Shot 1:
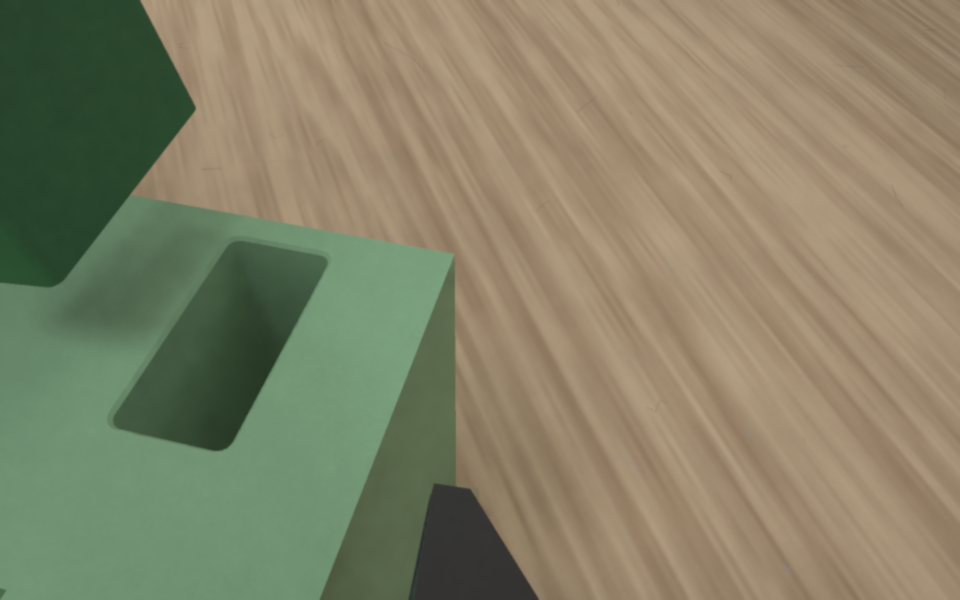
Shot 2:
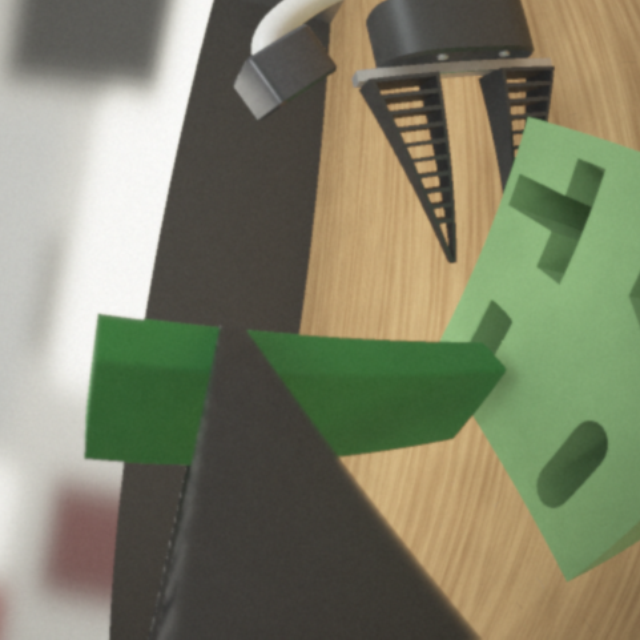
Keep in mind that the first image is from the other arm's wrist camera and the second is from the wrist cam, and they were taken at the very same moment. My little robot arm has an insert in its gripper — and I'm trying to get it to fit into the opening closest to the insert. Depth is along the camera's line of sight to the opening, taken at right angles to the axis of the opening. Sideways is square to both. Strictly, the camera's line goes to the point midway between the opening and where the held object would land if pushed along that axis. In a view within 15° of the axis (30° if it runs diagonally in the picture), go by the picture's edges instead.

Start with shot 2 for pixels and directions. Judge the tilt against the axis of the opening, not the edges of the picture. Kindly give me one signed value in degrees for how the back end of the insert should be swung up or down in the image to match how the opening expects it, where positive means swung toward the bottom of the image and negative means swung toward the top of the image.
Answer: -3°

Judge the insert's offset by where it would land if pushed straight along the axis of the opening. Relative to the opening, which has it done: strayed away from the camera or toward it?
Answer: toward

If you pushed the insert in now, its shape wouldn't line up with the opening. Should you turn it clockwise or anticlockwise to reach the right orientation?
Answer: Turn it anticlockwise.

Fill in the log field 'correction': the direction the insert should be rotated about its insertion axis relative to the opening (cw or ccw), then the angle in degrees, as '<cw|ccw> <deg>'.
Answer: ccw 2

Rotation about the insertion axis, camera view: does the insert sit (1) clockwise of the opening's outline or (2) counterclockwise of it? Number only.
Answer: 1

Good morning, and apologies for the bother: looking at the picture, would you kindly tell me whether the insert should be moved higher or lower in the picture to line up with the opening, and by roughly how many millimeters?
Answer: Higher, by 20.0 mm

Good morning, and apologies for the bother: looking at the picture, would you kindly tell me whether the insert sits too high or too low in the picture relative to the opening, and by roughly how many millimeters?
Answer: Too low, by 20.0 mm

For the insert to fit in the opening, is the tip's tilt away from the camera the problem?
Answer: Yes

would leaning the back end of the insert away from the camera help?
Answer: yes
